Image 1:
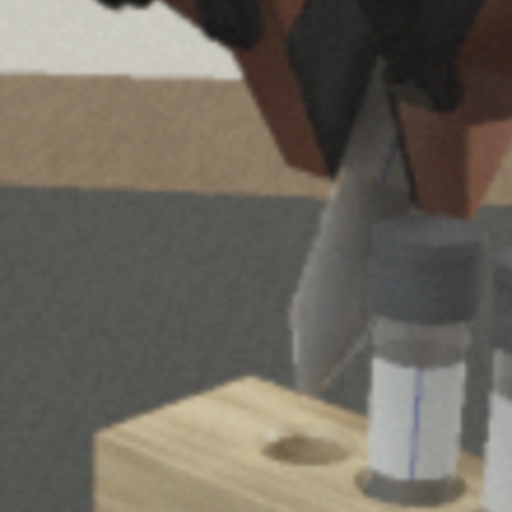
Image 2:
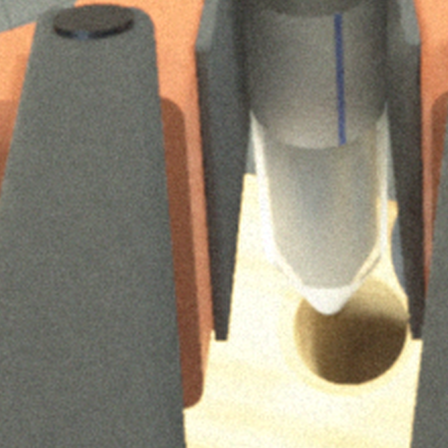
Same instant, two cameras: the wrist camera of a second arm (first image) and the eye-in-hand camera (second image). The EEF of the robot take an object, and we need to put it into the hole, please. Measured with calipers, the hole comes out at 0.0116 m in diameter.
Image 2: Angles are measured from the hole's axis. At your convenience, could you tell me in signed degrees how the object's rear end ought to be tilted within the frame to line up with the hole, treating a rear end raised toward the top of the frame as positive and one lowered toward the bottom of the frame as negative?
-16.2°

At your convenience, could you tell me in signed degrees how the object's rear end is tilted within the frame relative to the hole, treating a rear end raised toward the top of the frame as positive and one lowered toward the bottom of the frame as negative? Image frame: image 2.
+16.2°

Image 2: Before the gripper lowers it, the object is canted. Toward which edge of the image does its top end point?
Right

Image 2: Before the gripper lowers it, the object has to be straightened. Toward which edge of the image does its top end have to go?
Left
